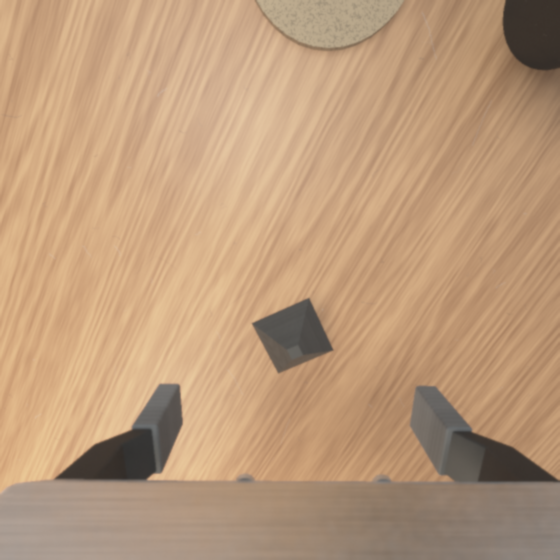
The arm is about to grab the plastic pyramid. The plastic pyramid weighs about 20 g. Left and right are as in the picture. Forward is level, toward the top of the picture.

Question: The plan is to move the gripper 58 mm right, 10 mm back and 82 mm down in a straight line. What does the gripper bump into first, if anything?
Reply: The plastic pyramid
